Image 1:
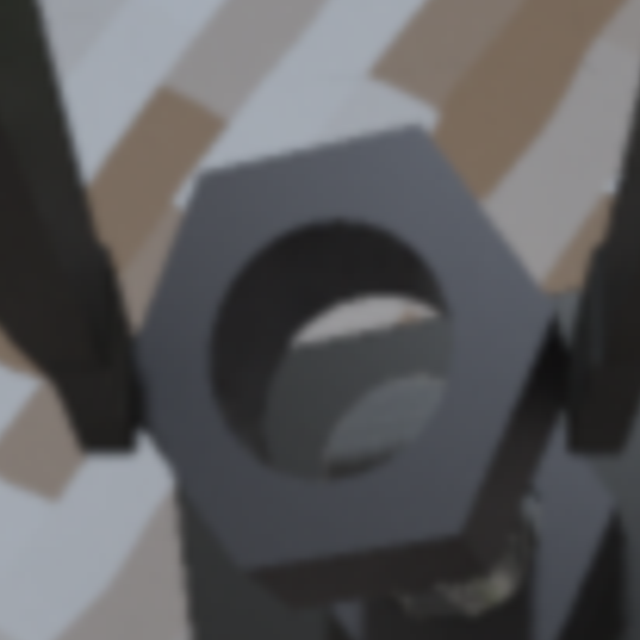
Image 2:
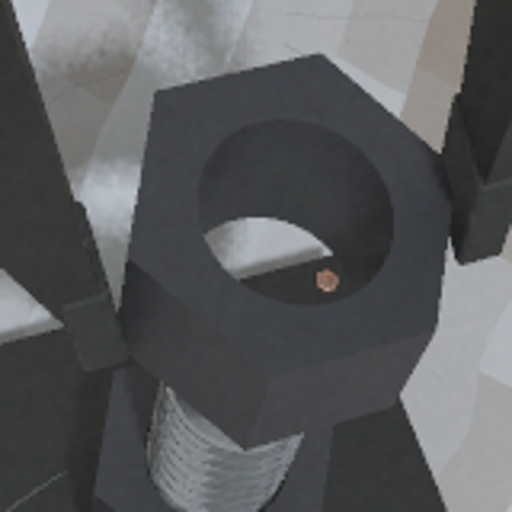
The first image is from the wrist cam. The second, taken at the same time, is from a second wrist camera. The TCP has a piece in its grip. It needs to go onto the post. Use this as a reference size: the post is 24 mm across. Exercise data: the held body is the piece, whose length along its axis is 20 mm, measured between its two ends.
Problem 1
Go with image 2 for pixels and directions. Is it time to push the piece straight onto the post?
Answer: Yes. It's lined up and straight, so slide it straight on.
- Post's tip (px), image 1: (412, 474)
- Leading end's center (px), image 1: (373, 416)
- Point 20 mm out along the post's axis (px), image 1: (376, 423)
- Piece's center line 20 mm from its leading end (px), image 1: (329, 352)
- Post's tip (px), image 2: (242, 379)
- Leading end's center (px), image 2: (267, 301)
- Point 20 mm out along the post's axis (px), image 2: (265, 308)
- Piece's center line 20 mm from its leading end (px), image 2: (296, 213)
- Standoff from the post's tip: 22.0 mm
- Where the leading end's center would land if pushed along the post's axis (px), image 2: (241, 379)
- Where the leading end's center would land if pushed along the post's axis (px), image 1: (413, 473)

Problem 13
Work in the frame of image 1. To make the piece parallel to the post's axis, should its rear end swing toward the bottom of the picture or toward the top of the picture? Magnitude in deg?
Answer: 0 degrees
